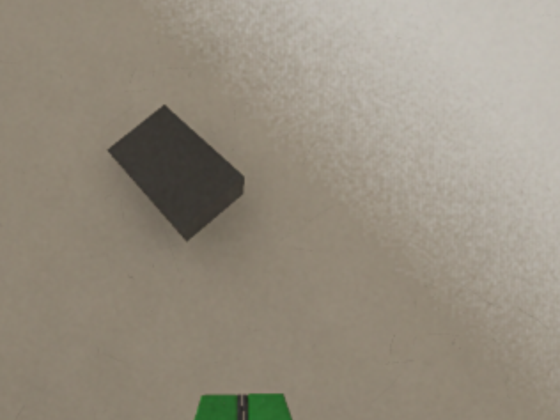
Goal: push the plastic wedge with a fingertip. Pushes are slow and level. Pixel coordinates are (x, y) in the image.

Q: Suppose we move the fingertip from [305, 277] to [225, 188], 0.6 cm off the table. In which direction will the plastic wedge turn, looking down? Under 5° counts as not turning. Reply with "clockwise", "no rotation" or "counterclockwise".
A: counterclockwise
